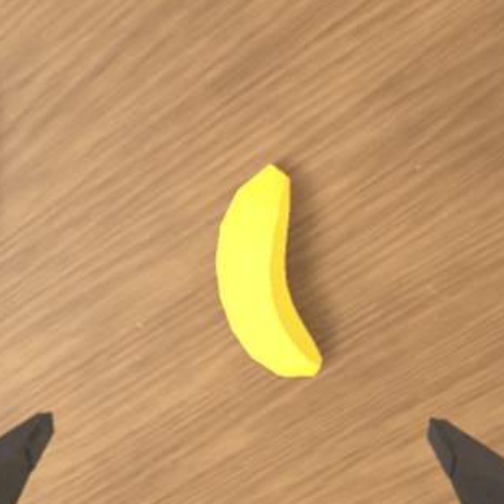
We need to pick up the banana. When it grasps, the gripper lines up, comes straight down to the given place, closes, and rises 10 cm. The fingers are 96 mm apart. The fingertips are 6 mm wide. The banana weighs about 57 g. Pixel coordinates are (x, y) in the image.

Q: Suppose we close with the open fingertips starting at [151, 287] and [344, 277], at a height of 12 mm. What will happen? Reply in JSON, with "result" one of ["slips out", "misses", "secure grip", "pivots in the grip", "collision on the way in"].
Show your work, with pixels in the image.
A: Way in: clear.
The fingers overlap it by 17 mm from their tips.
Width at the pads: 32 mm
Once gripped, the pads press on it about 10° from head-on.
Weight: about 57 g
Center of mass: [263, 287], 2 mm horizontally from the middle of where it's gripped
The pads can hold that.
Answer: {"result": "secure grip"}
